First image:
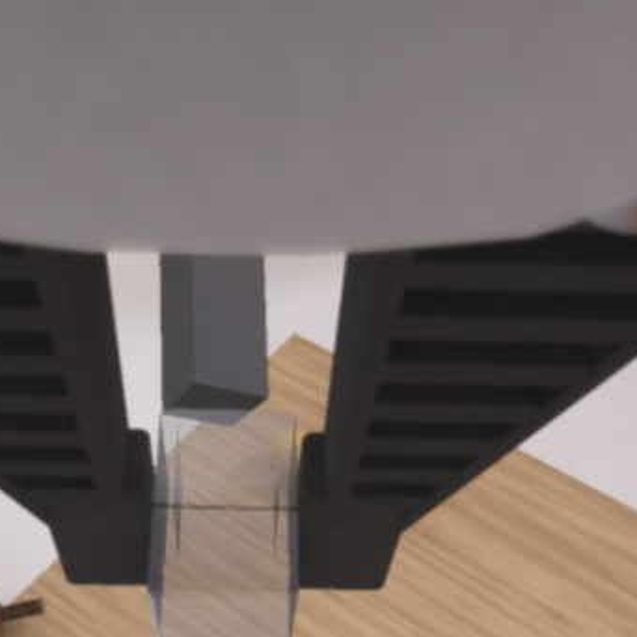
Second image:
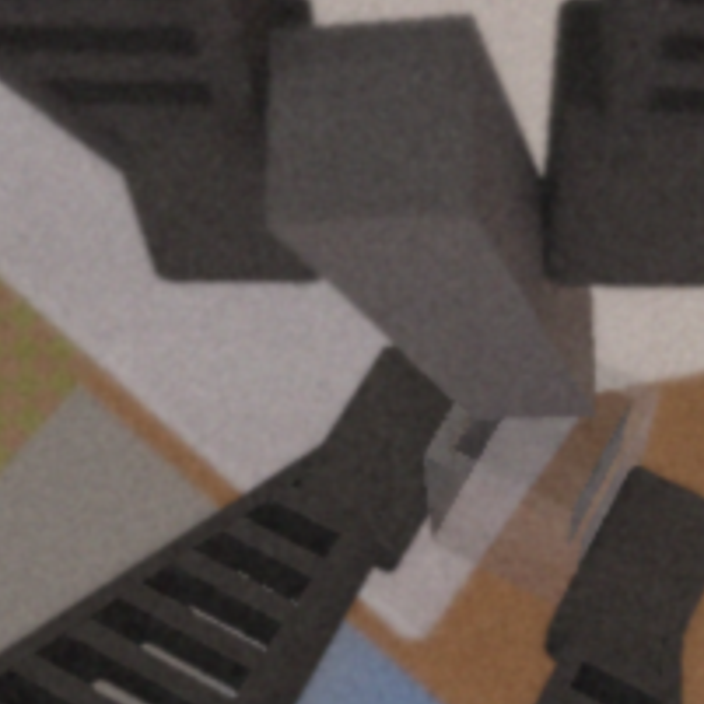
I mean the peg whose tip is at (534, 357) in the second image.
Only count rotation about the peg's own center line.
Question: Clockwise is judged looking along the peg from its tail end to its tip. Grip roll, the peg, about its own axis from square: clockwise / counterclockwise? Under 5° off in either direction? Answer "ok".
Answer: ok
